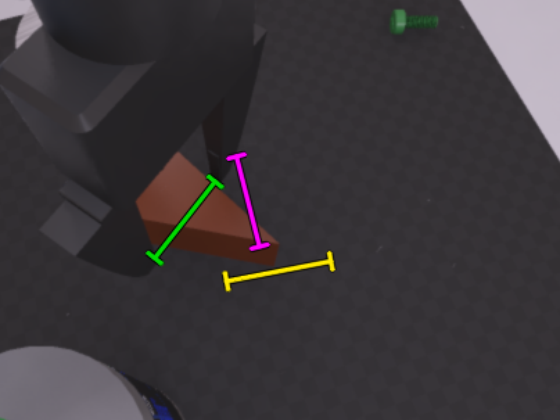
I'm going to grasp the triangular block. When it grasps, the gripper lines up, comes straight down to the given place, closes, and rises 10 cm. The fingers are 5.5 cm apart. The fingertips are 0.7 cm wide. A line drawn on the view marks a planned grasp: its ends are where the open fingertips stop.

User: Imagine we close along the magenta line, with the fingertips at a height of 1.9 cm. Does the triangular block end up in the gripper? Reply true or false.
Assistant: false
